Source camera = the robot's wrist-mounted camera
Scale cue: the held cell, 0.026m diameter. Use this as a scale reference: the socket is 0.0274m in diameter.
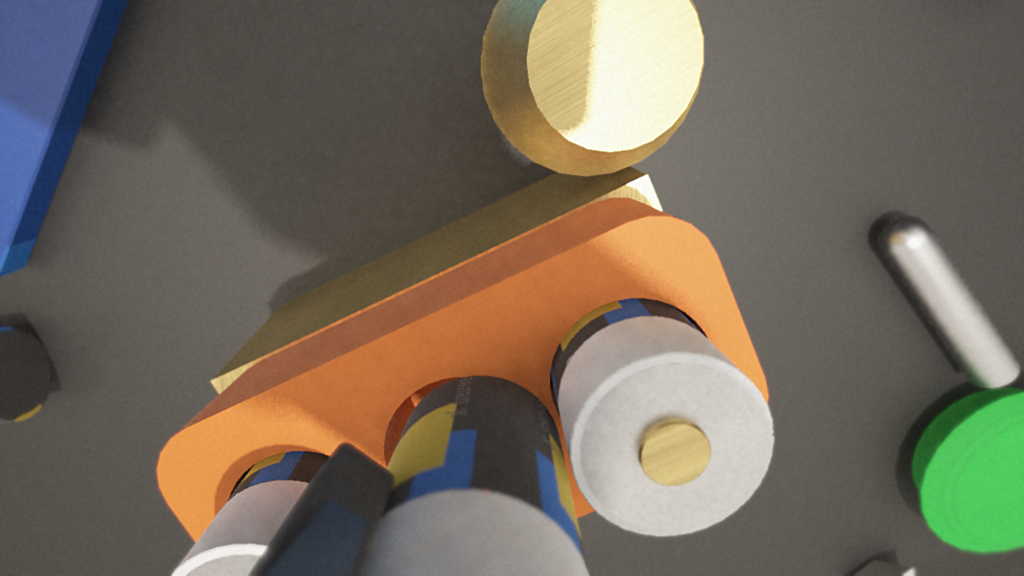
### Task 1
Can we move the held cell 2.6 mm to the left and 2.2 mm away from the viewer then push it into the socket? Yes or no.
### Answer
No. Swing the held cell's back end 4° away from the viewer, pivoting on its tip. Then make that move, and guide it straight in.
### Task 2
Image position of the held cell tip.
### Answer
(481, 450)
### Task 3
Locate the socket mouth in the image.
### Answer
(465, 451)
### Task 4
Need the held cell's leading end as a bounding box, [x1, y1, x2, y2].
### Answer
[401, 374, 560, 523]
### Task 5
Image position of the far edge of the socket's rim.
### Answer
(459, 521)
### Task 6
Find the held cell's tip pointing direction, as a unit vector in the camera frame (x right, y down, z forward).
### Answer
[-0.01, -0.18, 0.98]
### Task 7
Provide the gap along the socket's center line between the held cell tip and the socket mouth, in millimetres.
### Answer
3.1 mm
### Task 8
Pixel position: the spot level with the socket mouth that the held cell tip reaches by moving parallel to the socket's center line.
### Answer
(481, 441)
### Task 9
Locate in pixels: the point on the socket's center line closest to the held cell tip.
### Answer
(464, 461)
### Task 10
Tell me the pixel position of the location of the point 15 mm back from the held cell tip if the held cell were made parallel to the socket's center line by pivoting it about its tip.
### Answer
(477, 508)
